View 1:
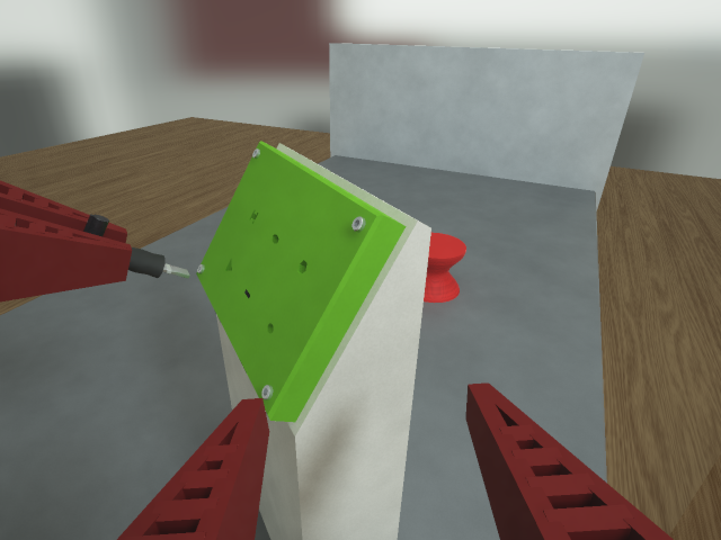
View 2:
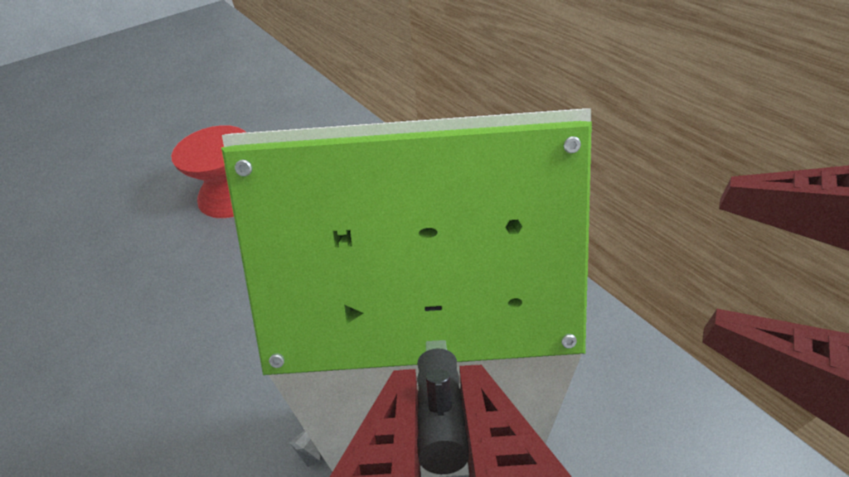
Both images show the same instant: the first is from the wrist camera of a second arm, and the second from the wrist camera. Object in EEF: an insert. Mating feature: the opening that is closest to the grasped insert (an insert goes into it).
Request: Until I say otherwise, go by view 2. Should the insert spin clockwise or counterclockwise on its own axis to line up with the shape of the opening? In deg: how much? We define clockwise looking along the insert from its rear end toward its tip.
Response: 0°
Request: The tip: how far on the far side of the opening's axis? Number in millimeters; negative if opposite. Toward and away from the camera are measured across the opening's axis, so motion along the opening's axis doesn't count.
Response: -1.2
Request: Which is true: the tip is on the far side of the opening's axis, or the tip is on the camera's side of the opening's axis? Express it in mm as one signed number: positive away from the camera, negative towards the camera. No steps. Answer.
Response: -1.2
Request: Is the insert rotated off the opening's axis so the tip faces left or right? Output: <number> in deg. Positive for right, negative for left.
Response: 0
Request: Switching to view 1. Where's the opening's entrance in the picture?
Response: [247, 293]
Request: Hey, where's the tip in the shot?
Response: [187, 274]
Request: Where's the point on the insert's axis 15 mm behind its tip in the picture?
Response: [139, 261]
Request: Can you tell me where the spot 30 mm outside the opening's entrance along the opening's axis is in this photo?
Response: [162, 271]
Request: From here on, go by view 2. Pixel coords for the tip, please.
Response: [435, 343]
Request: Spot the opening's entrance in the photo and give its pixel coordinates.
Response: [433, 308]
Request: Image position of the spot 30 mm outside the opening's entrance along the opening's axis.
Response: [437, 364]
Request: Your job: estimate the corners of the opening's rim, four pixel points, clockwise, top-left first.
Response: [424, 306], [442, 305], [442, 310], [424, 311]
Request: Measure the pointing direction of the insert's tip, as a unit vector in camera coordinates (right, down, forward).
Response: [-0.01, -0.27, 0.96]
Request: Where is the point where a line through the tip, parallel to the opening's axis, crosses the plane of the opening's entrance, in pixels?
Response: [433, 304]
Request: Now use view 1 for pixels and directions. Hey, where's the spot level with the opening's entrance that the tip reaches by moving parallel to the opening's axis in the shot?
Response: [248, 291]
